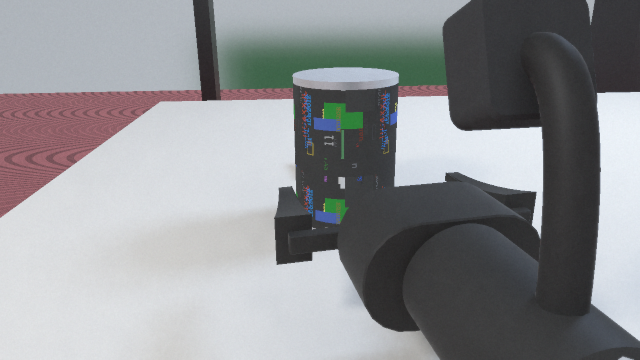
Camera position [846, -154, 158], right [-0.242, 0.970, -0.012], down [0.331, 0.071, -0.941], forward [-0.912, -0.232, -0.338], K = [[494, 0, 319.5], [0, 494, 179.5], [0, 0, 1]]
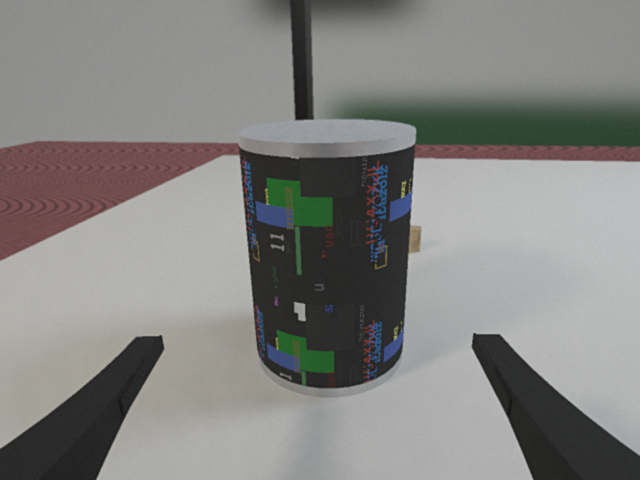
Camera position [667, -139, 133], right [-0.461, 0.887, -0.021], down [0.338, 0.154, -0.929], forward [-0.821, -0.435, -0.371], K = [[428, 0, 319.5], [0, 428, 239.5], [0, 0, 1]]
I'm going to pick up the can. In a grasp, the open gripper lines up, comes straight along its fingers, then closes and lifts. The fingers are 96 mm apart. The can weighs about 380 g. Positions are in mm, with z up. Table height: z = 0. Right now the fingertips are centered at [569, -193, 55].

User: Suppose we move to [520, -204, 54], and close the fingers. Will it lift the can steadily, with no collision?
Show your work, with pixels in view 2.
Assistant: Open fingertips: [234, 275] and [464, 273]
Their height above the table: 54 mm
Way in: clear.
The fingers overlap it by 12 mm from their tips.
They meet a corner or a slope.
That's too steep for friction to hold.
Answer: No
